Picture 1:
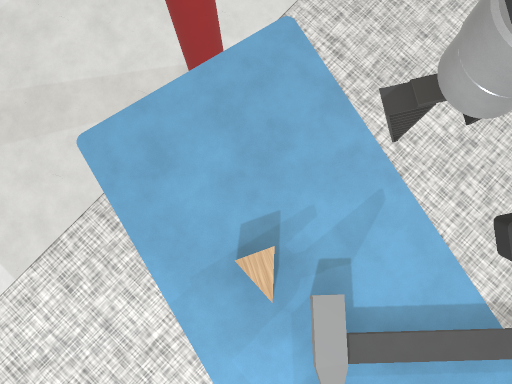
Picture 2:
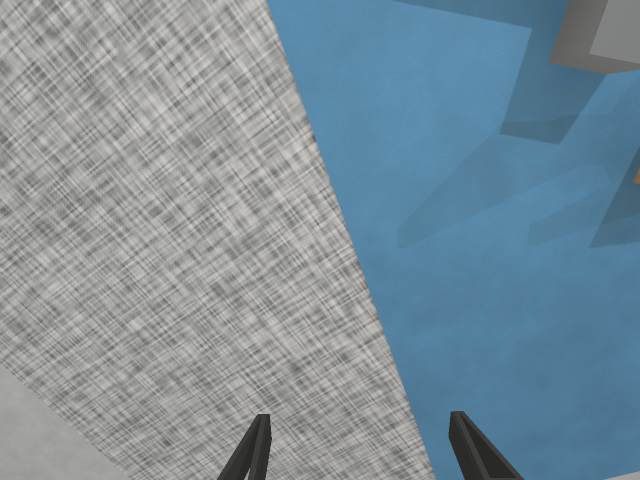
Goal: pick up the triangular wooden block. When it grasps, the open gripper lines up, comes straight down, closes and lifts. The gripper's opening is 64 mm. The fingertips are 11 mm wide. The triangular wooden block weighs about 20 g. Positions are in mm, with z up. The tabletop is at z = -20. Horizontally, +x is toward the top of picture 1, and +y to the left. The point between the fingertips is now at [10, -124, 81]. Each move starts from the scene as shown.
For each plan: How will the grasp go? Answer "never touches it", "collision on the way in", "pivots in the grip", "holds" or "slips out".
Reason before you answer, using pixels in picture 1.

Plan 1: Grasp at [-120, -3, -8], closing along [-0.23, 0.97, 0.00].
Open fingertips: [260, 284] and [321, 269]
Their height above the table: 12 mm
Way in: a finger hits the triangular wooden block at [258, 278].
Answer: collision on the way in

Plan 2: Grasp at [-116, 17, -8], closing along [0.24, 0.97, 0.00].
Open fingertips: [240, 265] and [301, 280]
Their height above the table: 12 mm
Way in: a finger hits the triangular wooden block at [239, 266].
Answer: collision on the way in

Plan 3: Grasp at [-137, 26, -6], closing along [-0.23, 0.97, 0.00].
Open fingertips: [231, 301] and [293, 286]
Their height above the table: 14 mm
Way in: clear.
The fingers overlap it by 17 mm from their tips.
Width at the pads: 12 mm
Once gripped, the pads press on it about 20° from head-on.
Weight: about 20 g
Center of mass: [260, 270], 23 mm horizontally from the middle of where it's gripped
The pads can hold that.
Answer: holds

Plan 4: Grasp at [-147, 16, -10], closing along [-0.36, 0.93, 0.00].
Open fingertips: [242, 315] and [302, 292]
Their height above the table: 10 mm
Way in: a finger hits the hammer at [312, 295].
Answer: collision on the way in
